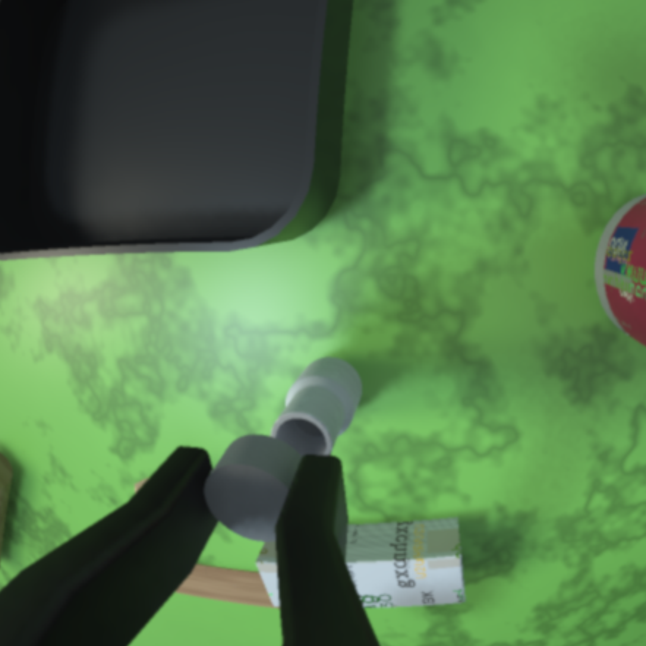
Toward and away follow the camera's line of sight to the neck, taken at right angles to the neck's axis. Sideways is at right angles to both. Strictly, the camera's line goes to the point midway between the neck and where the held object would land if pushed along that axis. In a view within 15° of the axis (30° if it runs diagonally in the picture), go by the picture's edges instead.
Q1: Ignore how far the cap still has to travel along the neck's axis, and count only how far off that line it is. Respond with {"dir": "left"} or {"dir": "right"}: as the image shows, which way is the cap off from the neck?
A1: {"dir": "left"}

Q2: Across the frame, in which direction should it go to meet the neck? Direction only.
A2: right

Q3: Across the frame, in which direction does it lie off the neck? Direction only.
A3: left

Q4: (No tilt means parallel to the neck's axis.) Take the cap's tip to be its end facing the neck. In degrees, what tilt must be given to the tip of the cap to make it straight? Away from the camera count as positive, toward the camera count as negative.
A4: +4°

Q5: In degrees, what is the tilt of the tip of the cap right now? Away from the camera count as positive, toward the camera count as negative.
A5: -4°

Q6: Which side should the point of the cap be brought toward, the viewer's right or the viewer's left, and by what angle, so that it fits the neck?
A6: The viewer's right, 3°

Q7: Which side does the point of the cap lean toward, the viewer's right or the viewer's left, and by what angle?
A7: The viewer's left, 3°

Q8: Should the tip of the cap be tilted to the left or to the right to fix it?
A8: The tip should be tilted to the right.
